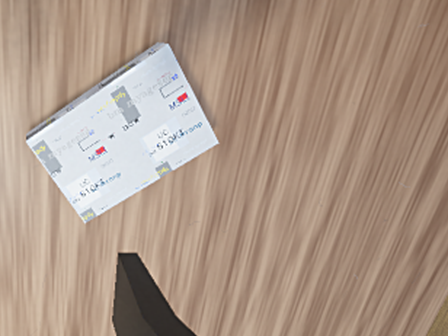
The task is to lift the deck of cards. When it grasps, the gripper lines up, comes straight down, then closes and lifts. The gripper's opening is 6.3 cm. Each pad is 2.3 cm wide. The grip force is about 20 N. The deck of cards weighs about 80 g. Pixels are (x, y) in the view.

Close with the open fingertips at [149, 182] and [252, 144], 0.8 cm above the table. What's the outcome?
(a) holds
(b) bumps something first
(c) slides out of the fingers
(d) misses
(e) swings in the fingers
b
